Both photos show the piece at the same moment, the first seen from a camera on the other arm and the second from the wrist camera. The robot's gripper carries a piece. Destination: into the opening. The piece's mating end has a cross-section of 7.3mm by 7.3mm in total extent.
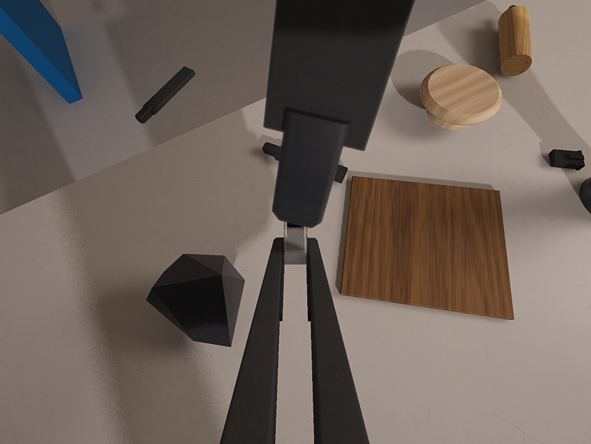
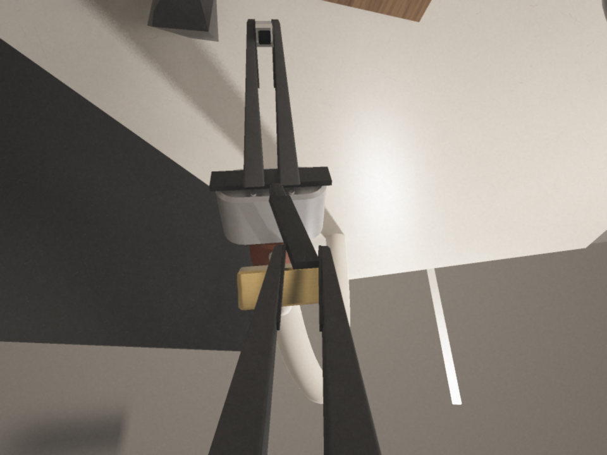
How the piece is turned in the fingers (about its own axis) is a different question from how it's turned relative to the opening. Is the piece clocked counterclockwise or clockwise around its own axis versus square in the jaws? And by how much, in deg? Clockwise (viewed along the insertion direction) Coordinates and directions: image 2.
10 degrees clockwise
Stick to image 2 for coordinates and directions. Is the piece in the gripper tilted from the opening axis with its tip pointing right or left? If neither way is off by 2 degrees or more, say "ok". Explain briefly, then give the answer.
Tip at (274, 187)
50 mm back along its center line: (295, 238)
If it were straight, that would be at (280, 243)
The difference has a component of 16.2 px right
At about 1.98 px/mm, that's 16.2 / 1.98 = 8.2 mm
Its tail end leans asin(8.2 / 50) = 9° that way, so its tip points left
Answer: Left
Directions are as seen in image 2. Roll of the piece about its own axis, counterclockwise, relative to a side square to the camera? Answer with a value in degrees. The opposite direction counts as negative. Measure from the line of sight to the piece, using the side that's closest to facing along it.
-27
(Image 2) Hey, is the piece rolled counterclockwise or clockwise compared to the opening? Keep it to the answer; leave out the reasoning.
Clockwise
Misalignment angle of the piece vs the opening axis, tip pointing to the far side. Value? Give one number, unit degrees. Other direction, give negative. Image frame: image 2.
2
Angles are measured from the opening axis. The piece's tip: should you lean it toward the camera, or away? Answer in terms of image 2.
toward
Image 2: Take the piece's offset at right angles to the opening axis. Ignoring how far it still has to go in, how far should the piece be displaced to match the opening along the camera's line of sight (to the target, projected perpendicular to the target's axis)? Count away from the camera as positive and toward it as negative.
-69.3 mm
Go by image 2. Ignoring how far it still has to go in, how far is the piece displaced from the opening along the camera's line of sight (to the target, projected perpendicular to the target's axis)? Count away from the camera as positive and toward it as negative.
+69.3 mm
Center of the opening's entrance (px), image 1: (295, 221)
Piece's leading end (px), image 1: (298, 213)
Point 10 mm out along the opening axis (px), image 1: (295, 204)
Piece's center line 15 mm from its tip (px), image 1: (319, 115)
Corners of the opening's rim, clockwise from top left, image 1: (287, 216), (303, 216), (304, 227), (286, 227)
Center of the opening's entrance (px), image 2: (264, 37)
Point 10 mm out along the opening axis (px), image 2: (265, 41)
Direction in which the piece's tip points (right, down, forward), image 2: [-0.28, -0.61, 0.74]
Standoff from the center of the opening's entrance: 62.4 mm
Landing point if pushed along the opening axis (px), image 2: (270, 140)
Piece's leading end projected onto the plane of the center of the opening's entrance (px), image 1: (296, 383)
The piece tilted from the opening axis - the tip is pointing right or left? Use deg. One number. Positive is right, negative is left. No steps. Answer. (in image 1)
-9
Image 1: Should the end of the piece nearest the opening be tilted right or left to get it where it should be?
right
